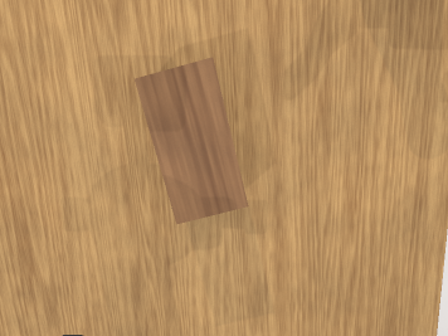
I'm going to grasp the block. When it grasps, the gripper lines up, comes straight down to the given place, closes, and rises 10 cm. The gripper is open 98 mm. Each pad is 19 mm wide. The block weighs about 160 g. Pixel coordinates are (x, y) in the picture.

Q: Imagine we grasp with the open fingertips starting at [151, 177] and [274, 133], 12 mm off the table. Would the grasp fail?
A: No.
